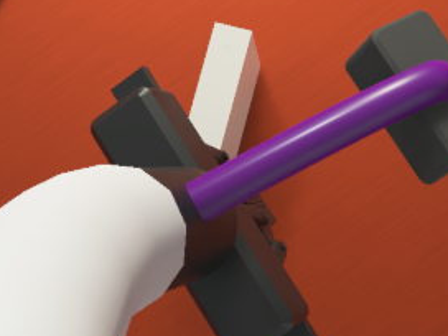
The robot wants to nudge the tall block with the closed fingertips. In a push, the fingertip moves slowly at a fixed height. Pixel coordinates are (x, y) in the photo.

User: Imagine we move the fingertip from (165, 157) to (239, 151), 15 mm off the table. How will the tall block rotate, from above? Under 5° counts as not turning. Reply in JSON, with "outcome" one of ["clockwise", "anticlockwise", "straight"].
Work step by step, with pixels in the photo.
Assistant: In the photo, it goes mostly right.
The center of mass is at (224, 99). Projected to the push's height, it's at (228, 107).
The push's line passes below the center of mass.
Pushing right, below the center of mass, turns it counterclockwise.
Answer: {"outcome": "anticlockwise"}
